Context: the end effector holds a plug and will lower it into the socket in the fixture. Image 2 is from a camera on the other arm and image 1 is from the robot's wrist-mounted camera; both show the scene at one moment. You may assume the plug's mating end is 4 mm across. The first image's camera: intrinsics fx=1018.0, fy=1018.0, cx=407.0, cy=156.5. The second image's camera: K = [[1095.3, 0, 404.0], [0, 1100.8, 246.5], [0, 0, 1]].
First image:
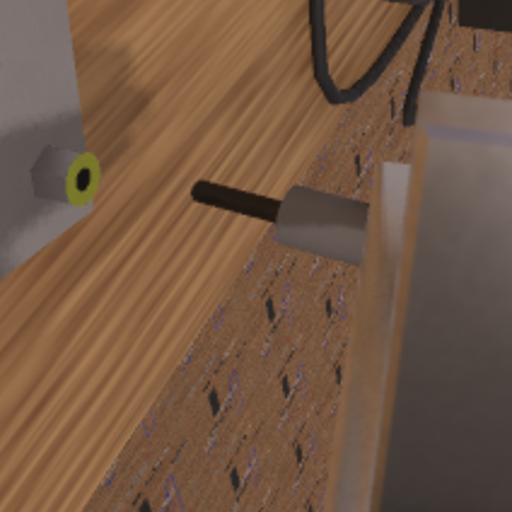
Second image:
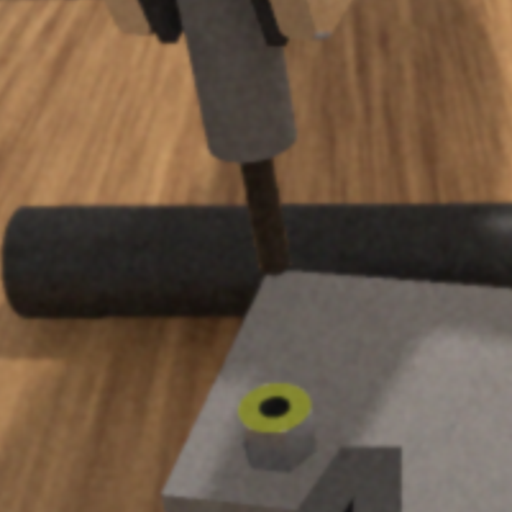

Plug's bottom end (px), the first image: (195, 189)
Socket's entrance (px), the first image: (83, 179)
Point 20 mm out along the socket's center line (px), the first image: (180, 199)
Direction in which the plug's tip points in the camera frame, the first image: [-0.94, -0.23, 0.27]
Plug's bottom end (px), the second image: (276, 270)
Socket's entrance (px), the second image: (274, 407)
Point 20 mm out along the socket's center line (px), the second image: (260, 288)
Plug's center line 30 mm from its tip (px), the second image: (234, 43)
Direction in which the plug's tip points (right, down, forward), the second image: [0.09, 0.84, 0.54]
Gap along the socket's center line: 23.1 mm
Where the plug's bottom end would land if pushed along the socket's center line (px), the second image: (291, 409)
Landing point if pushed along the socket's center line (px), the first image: (81, 167)

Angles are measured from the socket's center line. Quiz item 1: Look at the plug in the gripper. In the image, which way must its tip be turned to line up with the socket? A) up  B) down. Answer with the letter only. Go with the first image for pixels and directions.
B

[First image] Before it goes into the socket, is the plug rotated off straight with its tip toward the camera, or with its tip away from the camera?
It's rotated with its tip toward the camera.

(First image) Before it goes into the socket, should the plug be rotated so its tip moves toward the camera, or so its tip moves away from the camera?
It should be rotated so its tip moves away from the camera.

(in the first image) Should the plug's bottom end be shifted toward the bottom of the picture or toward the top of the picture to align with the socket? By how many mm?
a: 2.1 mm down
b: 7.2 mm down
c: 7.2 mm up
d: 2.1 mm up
a

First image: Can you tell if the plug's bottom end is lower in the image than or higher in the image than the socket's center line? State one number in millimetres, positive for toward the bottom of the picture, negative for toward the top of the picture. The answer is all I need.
-2.1

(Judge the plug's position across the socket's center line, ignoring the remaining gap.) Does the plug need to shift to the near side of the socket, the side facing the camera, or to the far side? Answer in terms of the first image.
far

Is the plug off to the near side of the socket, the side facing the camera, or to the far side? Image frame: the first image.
near
